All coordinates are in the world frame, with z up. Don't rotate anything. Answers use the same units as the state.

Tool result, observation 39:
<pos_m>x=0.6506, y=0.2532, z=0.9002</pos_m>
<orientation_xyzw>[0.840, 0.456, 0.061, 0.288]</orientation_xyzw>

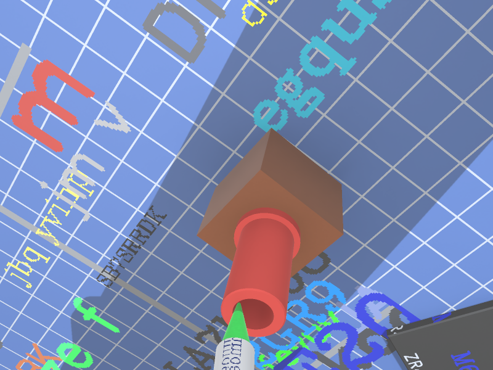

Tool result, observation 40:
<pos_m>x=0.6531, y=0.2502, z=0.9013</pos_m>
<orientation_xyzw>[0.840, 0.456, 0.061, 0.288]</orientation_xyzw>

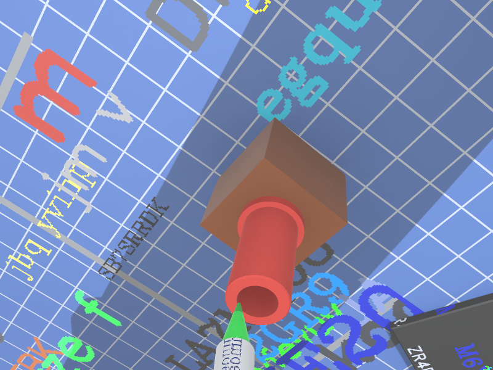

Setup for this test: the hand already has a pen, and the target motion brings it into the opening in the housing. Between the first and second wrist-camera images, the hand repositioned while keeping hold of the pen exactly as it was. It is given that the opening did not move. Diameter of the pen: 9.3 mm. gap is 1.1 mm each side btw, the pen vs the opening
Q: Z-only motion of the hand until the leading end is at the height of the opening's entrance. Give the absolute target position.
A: x=0.6531, y=0.2502, z=0.9000
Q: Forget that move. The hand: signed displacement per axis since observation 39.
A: x=0.0025, y=-0.0030, z=0.0011
